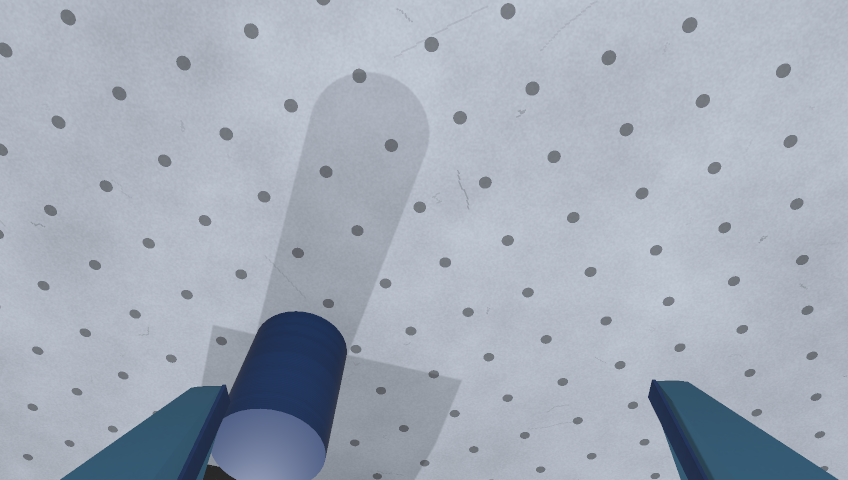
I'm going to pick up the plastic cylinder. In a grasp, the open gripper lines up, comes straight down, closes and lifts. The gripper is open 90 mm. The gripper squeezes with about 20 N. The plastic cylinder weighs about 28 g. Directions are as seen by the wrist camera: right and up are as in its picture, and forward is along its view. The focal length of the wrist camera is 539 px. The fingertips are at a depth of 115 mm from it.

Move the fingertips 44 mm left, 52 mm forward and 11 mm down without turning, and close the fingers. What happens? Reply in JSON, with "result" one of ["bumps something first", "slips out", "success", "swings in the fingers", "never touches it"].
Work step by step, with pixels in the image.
Open fingertips: (149, 382) and (437, 378)
Their height above the table: 16 mm
Way in: clear.
The fingers overlap it by 26 mm from their tips.
Width at the pads: 30 mm
Once gripped, the pads press on it head-on.
Weight: about 28 g
Center of mass: (286, 394), 1 mm horizontally from the middle of where it's gripped
The pads can hold that.
Answer: {"result": "success"}

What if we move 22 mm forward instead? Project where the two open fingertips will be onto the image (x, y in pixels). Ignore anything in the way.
(260, 368) and (612, 363)

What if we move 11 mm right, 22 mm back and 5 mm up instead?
(246, 399) and (770, 393)

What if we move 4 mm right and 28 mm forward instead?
(280, 363) and (619, 358)

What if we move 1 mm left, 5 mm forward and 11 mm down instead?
(232, 435) and (635, 431)

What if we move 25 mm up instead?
(228, 278) and (649, 271)

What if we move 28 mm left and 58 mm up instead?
(97, 124) and (516, 115)
